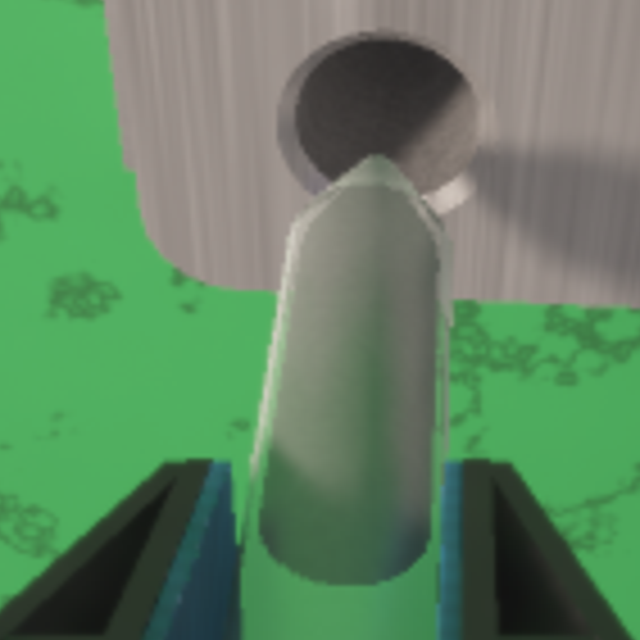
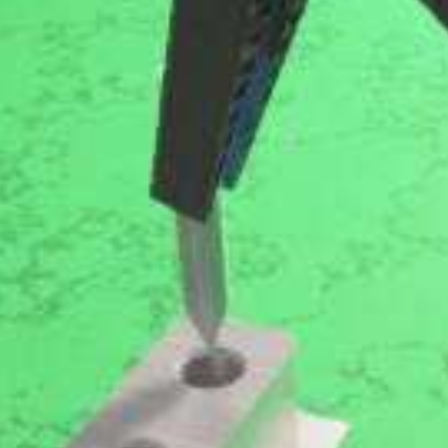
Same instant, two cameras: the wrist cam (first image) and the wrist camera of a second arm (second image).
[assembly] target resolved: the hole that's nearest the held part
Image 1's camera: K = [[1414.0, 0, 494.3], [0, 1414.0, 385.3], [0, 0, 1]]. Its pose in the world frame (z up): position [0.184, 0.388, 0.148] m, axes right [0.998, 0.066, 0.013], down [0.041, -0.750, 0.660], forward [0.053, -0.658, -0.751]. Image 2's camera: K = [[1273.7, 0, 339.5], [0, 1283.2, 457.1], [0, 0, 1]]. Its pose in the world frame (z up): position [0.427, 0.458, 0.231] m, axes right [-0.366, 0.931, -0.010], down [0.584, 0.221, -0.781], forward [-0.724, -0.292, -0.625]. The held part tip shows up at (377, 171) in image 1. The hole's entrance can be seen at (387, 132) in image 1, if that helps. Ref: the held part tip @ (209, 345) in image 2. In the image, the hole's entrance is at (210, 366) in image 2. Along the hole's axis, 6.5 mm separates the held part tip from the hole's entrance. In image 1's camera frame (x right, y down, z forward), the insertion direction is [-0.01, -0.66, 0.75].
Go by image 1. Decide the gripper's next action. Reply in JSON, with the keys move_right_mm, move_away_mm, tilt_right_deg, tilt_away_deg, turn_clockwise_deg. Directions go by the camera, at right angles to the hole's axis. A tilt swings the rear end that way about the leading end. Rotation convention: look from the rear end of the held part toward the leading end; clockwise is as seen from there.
{"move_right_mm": 0.6, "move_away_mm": 0.0, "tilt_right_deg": 0, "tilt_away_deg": 0, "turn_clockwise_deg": 0}
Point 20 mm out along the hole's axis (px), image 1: (376, 266)
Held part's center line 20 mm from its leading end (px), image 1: (364, 317)
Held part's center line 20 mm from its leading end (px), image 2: (203, 278)
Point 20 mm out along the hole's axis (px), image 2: (204, 302)
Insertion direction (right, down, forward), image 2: [0.01, 0.78, 0.62]
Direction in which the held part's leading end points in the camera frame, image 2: [0.01, 0.78, 0.62]
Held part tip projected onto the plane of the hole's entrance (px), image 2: (211, 365)
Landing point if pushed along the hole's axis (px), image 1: (381, 131)

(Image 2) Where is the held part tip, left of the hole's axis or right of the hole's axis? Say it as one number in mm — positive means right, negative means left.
0.3
